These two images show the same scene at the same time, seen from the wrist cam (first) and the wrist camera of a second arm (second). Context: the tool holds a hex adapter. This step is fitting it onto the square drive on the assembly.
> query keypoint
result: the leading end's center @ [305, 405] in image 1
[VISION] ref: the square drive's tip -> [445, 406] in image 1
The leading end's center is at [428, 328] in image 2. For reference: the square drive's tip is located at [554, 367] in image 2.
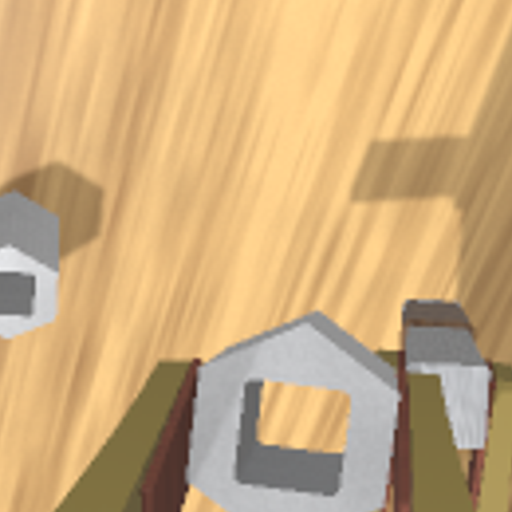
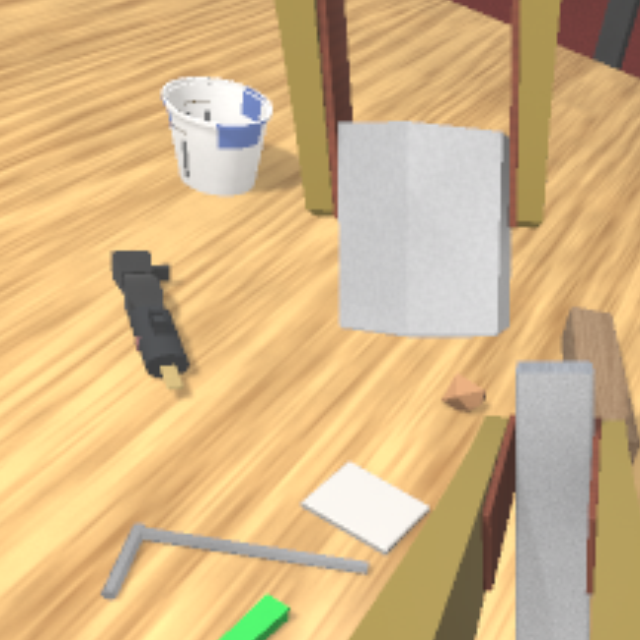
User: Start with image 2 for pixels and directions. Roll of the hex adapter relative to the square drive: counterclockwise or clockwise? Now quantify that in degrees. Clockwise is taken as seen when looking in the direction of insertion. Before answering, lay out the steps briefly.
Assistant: Across its leading end, its midline runs from [353, 324] to [503, 332]
Matched to the square drive, that would run from [351, 324] to [503, 331]
So it's rolled about 5° clockwise
=> Clockwise, 5°

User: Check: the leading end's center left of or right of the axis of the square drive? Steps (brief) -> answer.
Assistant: Leading end at [428, 328], square drive at [554, 367]
Gap along the axis ≈ 6.1 mm
Pushed straight on, it lands at [429, 365]
Its miss has a component of 125.8 px left
Scale that way ≈ 6.1 px/mm
Offset = 125.8 / 6.1 = 20.6 mm
=> Left
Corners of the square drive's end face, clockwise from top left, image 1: [405, 362], [490, 366], [484, 449], [401, 445]
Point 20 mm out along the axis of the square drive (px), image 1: [449, 428]
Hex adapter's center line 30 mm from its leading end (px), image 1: [292, 437]
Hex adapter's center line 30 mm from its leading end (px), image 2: [429, 135]
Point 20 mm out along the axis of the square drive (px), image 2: [556, 244]
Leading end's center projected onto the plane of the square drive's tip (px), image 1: [309, 399]
